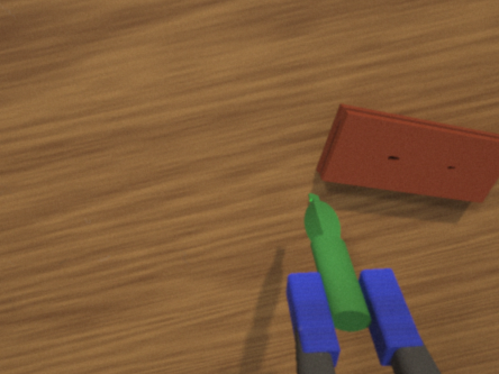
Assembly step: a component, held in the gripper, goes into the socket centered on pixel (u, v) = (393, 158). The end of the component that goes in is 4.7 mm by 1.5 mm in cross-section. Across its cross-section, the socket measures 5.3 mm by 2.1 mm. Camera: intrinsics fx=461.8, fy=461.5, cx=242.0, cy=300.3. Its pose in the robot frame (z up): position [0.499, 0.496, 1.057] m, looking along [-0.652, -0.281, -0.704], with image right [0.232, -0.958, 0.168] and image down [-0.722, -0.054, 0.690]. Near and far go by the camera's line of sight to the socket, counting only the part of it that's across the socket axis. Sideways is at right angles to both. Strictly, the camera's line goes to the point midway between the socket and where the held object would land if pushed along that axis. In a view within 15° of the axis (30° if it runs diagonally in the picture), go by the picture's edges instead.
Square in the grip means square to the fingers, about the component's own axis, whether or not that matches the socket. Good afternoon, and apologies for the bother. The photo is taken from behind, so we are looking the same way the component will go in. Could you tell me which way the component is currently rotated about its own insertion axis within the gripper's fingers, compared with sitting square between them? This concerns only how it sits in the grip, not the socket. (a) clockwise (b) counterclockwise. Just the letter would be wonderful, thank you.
a
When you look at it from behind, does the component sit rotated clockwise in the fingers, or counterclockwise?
clockwise
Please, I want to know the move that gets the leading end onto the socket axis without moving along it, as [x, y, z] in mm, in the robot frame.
[14.2, -34.4, 0.0]
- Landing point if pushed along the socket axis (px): (304, 179)
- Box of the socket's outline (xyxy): [387, 155, 399, 161]
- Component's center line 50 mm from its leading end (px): (341, 289)
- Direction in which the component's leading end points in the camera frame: [-0.07, -0.74, 0.66]
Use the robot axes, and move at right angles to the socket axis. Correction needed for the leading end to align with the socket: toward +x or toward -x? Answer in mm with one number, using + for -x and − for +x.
-14.2
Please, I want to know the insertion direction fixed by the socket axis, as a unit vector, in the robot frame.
[0.00, 0.00, -1.00]
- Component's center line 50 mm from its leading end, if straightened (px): (357, 280)
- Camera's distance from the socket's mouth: 20.7 cm
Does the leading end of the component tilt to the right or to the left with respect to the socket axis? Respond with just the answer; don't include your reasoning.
Right
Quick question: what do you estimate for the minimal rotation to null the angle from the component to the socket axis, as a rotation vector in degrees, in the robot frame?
[4, 5, 0]
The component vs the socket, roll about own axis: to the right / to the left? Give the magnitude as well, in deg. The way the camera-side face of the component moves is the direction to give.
Hard to tell from this view: probably between 1.0 degrees right and 30.0 degrees right. A closer look or another angle would help.
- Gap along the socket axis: 12.6 mm
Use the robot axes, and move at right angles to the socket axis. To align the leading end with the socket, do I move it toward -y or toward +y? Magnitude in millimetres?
-y, 34.4 mm
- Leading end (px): (313, 195)
